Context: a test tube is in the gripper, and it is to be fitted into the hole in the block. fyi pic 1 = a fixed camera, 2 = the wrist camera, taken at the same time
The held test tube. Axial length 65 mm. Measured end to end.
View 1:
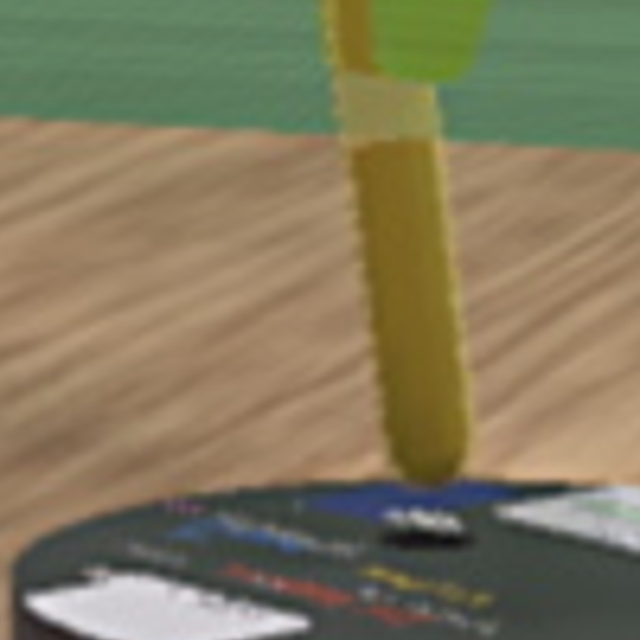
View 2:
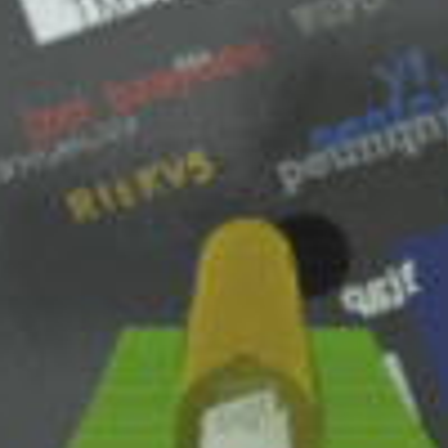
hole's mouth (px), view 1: (426, 540)
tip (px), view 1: (434, 492)
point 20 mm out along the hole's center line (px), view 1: (431, 355)
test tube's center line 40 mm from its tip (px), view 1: (387, 114)
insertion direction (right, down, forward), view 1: [0.02, 0.95, 0.31]
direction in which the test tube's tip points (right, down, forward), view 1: [0.16, 0.95, 0.27]
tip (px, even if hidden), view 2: (246, 255)
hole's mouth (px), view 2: (306, 256)
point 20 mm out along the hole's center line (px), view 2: (299, 314)
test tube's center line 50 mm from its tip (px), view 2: (246, 372)
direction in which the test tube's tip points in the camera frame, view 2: [0.02, -0.10, 0.99]
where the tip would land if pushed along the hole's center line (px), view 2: (250, 238)
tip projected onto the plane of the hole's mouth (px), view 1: (432, 554)
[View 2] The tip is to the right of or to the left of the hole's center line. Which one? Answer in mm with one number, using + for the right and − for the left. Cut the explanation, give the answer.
-6.8
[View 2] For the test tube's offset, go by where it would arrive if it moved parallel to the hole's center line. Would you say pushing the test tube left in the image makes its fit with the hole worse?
Yes
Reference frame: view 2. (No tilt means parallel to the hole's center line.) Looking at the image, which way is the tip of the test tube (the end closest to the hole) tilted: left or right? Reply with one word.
left
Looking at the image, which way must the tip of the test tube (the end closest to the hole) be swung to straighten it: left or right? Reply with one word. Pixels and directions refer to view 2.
right
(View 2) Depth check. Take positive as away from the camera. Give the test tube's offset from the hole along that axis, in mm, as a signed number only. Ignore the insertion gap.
-0.9
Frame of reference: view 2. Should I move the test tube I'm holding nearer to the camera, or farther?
I should move it farther.
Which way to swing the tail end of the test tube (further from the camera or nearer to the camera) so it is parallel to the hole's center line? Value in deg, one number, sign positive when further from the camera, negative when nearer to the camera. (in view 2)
7.9
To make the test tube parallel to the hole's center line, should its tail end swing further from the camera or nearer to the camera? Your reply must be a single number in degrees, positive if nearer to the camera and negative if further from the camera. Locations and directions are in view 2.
-7.9
